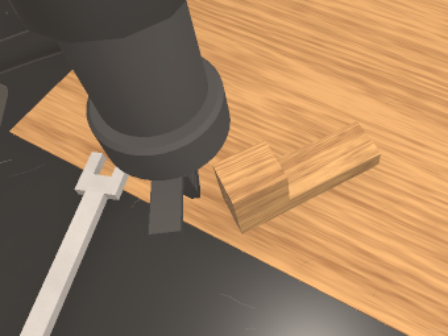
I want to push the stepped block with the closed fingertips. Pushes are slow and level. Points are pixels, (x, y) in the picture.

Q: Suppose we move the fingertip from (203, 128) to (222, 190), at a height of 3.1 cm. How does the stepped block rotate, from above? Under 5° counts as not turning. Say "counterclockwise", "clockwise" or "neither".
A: counterclockwise
